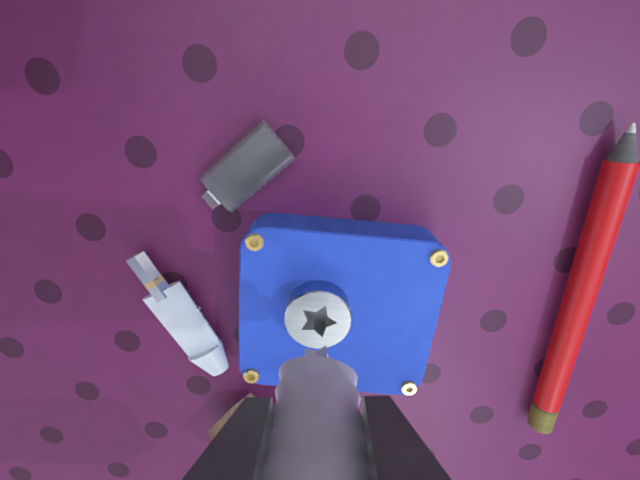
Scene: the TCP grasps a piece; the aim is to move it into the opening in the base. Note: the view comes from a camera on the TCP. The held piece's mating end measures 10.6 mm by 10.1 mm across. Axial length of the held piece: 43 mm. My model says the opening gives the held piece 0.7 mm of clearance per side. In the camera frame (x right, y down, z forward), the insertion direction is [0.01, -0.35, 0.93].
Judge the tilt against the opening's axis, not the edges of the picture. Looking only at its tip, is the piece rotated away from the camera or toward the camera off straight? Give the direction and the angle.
Away from the camera, 3°

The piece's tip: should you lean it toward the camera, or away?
toward

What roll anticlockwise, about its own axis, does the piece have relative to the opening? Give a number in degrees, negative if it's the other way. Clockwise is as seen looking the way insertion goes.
-3

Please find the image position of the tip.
[318, 358]

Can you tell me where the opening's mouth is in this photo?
[318, 321]

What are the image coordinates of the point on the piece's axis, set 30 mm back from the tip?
[317, 444]

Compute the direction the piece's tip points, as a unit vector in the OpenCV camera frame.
[0.00, -0.30, 0.95]

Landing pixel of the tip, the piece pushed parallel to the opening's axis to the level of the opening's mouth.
[318, 322]
